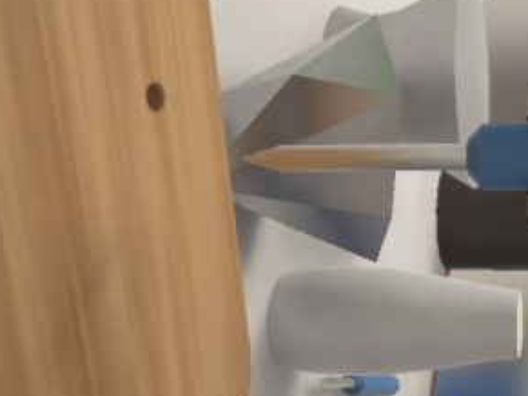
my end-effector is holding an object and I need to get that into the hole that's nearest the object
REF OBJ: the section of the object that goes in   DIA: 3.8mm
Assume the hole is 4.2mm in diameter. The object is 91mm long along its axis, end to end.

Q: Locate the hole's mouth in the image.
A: [156, 97]
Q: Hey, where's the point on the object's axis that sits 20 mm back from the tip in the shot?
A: [378, 157]
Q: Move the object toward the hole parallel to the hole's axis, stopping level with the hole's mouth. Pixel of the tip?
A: [161, 159]
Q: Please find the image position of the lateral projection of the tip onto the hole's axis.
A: [240, 96]
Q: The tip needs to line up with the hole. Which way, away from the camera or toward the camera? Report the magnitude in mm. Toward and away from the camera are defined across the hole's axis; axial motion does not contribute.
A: 0.2 mm toward
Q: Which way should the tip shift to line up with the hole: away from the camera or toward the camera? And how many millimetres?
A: 0.2 mm toward
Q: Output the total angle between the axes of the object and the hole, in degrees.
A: 0
